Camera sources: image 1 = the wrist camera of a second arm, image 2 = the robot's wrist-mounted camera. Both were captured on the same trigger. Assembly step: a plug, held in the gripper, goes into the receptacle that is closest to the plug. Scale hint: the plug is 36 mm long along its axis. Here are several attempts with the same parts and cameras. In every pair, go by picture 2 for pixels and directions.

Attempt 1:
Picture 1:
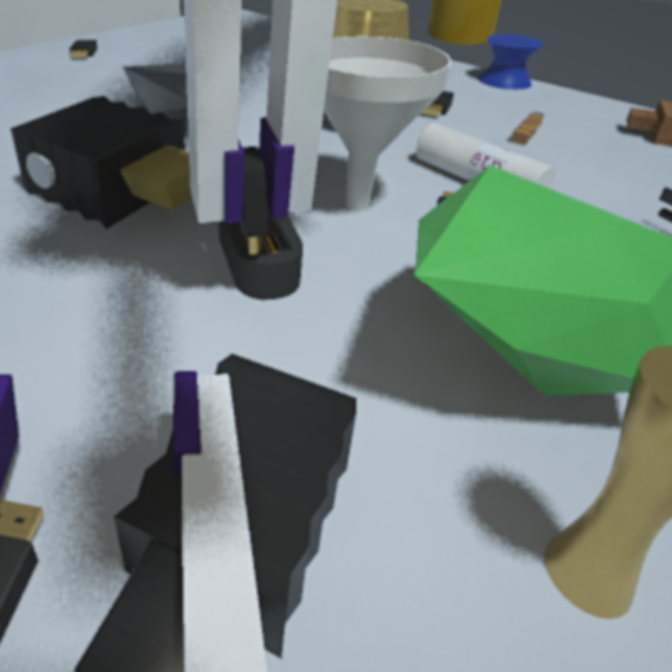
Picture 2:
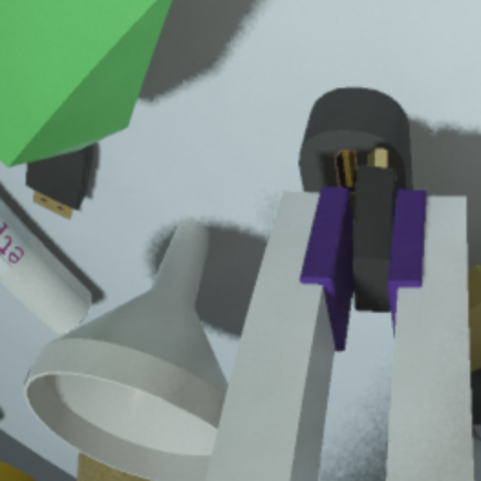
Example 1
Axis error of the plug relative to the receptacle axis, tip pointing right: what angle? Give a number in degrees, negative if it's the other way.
-3
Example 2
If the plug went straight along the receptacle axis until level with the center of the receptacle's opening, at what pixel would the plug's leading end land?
[378, 158]

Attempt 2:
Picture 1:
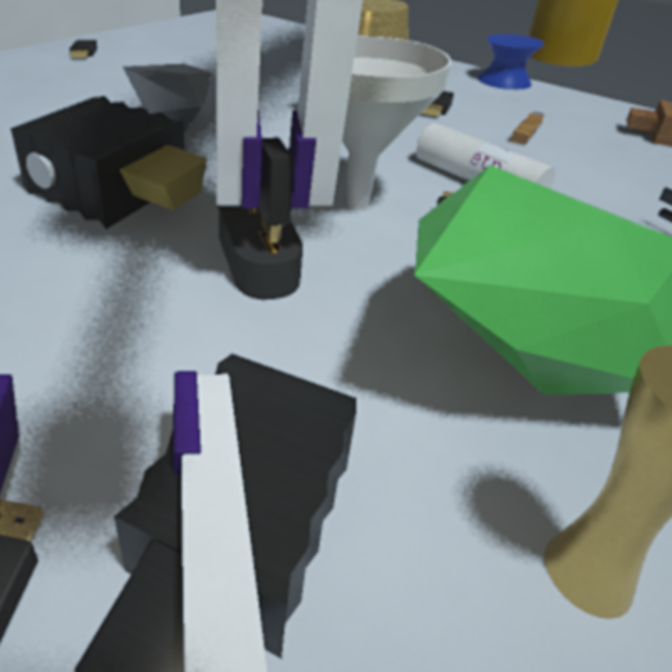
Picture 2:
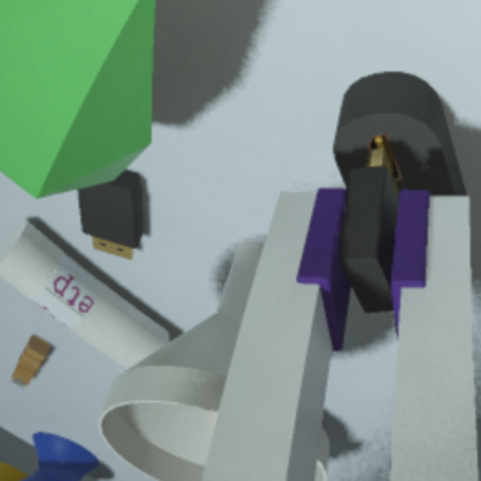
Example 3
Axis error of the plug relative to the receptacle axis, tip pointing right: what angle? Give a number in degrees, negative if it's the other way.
1
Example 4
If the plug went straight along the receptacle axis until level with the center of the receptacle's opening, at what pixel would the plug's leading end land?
[383, 158]

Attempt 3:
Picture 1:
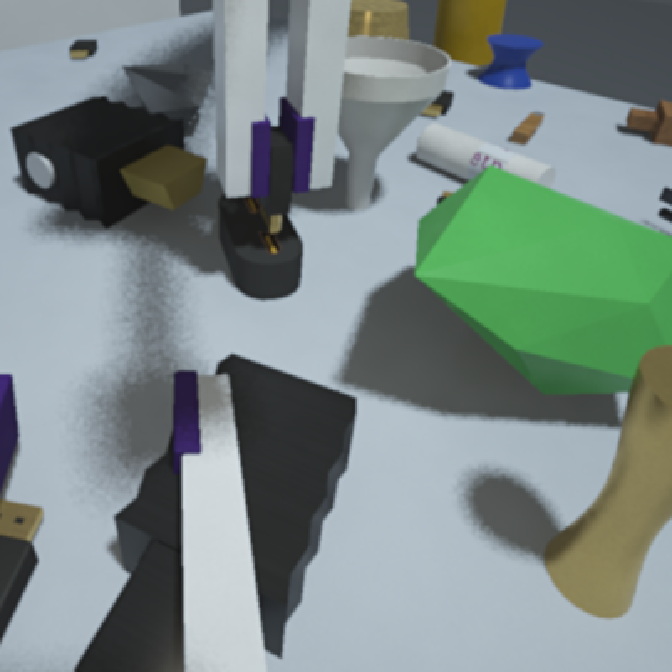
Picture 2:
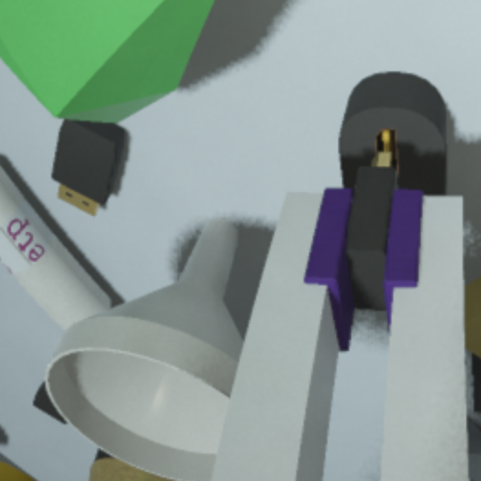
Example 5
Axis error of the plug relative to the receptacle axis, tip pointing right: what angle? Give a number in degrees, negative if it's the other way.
0
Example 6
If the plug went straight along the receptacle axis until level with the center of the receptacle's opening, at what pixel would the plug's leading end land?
[386, 152]

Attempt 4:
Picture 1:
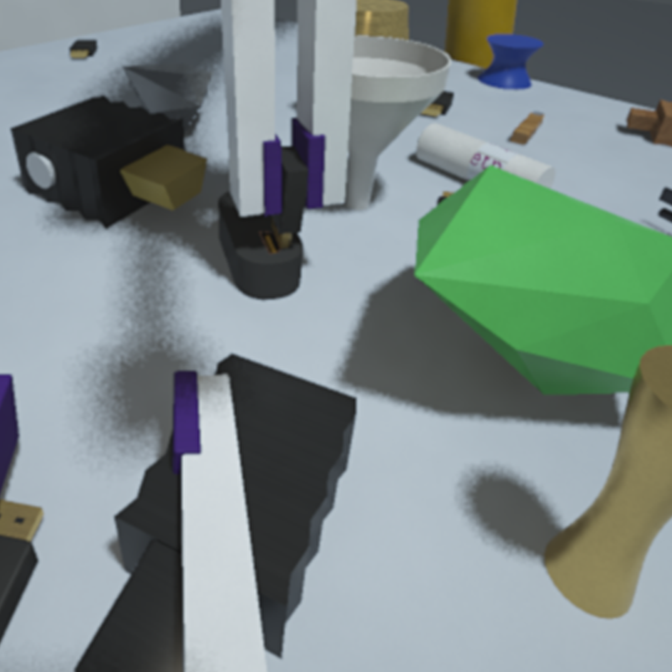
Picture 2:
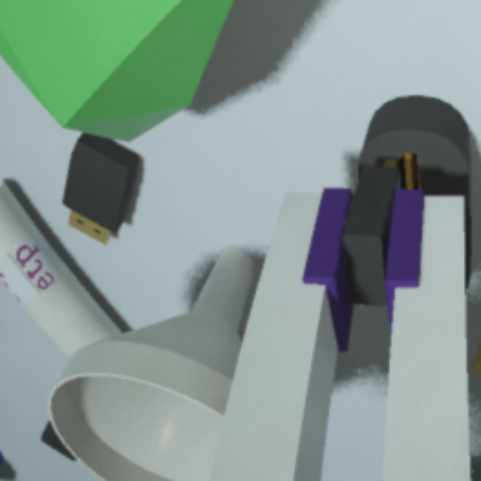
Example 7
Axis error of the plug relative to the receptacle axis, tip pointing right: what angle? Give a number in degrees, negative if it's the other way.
2
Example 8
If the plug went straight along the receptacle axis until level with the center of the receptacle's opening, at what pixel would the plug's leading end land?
[389, 182]

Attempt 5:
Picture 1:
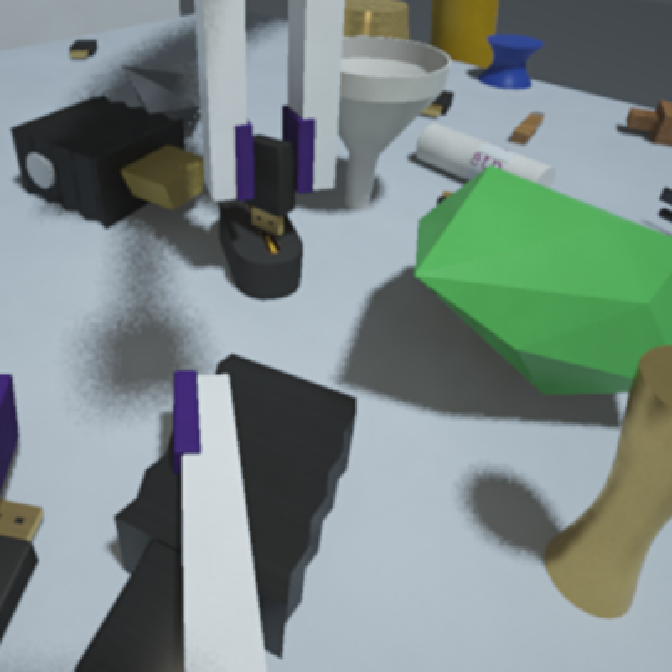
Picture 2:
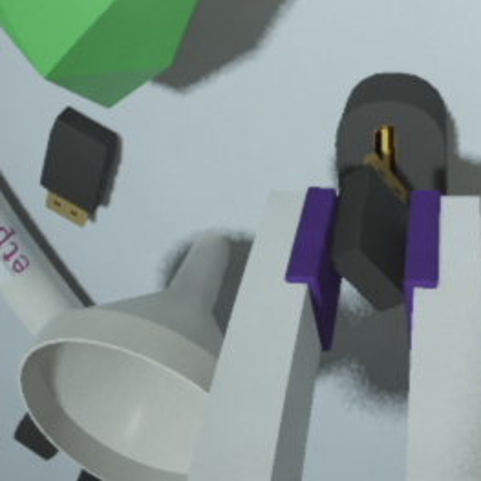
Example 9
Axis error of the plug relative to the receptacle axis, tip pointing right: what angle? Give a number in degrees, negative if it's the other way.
-2
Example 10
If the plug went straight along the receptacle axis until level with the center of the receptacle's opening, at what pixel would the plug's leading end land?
[384, 167]
